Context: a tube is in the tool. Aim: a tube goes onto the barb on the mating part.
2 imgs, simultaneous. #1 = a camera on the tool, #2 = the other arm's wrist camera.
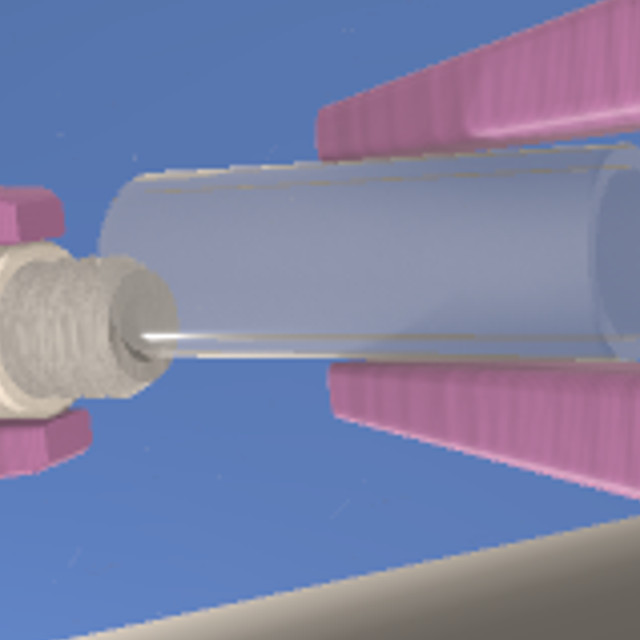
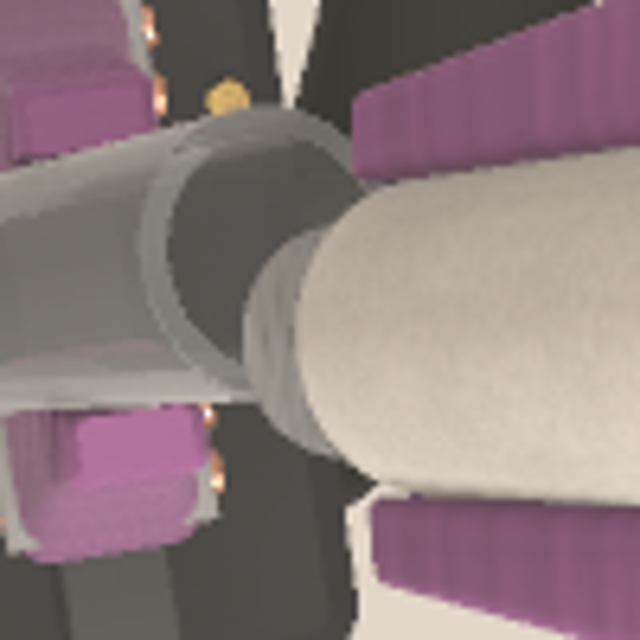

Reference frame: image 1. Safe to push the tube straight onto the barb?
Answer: No. Move the tube 6.4 mm down in the image and 2.0 mm toward the camera. Then guide it straight on.
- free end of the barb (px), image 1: (144, 326)
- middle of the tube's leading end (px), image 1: (157, 264)
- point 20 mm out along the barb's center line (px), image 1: (306, 321)
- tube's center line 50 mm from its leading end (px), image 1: (594, 253)
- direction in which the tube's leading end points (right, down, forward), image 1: [-0.86, 0.02, 0.50]
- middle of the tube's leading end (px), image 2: (276, 252)
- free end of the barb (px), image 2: (321, 342)
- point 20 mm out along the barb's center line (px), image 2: (186, 348)
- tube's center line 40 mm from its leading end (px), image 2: (50, 287)
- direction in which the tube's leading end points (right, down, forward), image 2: [0.51, -0.02, -0.86]
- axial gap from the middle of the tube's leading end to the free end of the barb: 0.5 mm
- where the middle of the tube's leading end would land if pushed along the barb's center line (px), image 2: (280, 251)
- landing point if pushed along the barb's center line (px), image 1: (153, 264)
